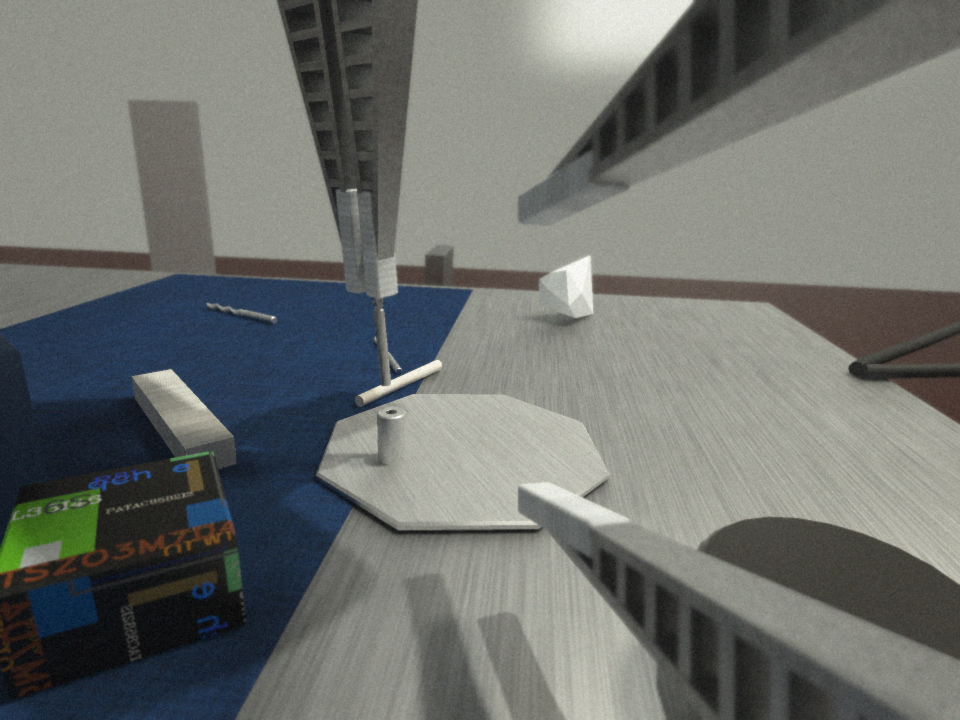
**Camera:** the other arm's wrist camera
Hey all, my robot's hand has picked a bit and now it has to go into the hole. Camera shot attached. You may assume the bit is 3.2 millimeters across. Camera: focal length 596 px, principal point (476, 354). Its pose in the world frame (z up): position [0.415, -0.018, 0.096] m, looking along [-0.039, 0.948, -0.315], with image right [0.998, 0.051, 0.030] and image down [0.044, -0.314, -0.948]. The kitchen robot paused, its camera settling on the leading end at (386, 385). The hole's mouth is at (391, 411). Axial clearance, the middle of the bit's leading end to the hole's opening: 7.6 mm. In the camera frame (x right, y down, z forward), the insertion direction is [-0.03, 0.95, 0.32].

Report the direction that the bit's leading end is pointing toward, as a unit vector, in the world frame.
[0.09, -0.05, -0.99]

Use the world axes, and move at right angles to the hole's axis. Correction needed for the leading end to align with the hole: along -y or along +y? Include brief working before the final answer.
Move right ≈ 1.4 mm, along [0.98, 0.20, 0.00]
Move farther from the camera ≈ -3.2 mm, along [-0.20, 0.98, 0.00]
y: 1.4 × 0.2 + -3.2 × 0.98 = -2.9 mm
So: -y

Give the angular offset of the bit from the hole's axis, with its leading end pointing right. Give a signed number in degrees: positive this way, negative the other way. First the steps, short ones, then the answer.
Leading end at (386, 385)
20 mm back along its center line: (379, 322)
If it were straight, that would be at (385, 323)
The difference has a component of 5.1 px left
At about 3.34 px/mm, that's 5.1 / 3.34 = 1.5 mm
Its top leans asin(1.5 / 20) = 4° that way, so its leading end points right
So: 4

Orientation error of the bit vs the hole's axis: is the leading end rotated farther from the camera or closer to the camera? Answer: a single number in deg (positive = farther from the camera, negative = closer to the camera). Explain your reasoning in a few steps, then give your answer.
Leading end at (386, 385)
20 mm back along its center line: (379, 322)
If it were straight, that would be at (385, 323)
The difference has a component of 1.2 px farther from the camera
At about 0.88 px/mm, that's 1.2 / 0.88 = 1.4 mm
Its top leans asin(1.4 / 20) = 4° that way, so its leading end points closer to the camera
So: -4

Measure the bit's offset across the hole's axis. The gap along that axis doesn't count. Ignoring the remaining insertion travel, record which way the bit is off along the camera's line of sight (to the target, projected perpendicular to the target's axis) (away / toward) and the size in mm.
Away, 3.2 mm

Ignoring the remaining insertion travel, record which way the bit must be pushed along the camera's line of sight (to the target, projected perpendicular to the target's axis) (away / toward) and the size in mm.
Toward, 3.2 mm
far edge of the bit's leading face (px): (386, 383)
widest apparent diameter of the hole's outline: 11 px
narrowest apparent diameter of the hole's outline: 4 px
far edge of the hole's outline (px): (391, 409)
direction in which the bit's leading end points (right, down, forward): [0.06, 0.96, 0.26]
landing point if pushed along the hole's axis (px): (386, 407)
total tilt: 6 deg
